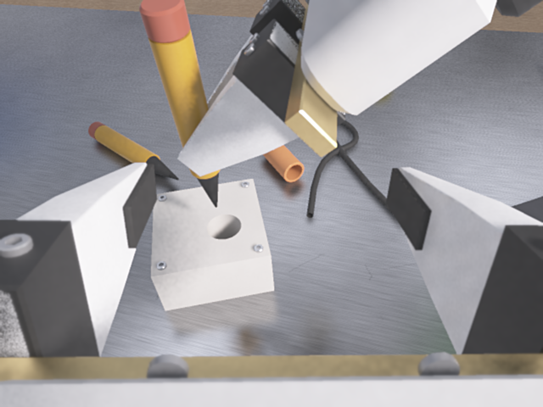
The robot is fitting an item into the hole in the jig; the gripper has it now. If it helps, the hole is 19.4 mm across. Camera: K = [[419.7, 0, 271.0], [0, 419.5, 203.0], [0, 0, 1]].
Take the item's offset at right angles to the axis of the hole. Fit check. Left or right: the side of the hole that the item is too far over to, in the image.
Left
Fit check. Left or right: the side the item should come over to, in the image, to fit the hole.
Right
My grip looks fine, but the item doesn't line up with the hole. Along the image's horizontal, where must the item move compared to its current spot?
To the right of it.
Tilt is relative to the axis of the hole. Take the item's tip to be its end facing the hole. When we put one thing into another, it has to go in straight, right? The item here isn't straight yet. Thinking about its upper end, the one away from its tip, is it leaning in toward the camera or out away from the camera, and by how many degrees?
In toward the camera, 8.0 degrees.
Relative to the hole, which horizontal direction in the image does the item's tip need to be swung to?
Left
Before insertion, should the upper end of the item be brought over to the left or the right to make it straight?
right
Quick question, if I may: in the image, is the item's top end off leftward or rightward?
It is off 2.0° leftward.
